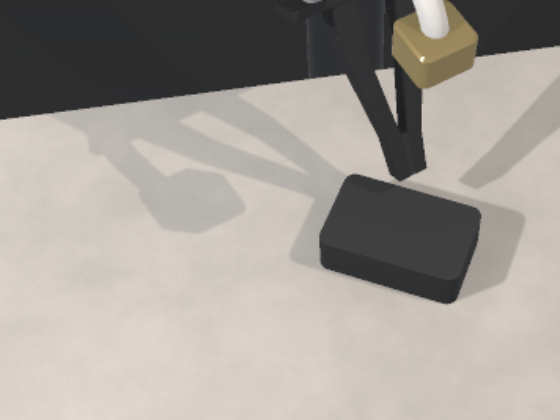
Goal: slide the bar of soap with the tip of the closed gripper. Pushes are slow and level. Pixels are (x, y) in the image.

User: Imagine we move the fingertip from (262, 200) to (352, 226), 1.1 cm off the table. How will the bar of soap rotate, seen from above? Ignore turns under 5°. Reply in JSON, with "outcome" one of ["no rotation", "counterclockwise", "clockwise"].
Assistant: {"outcome": "no rotation"}
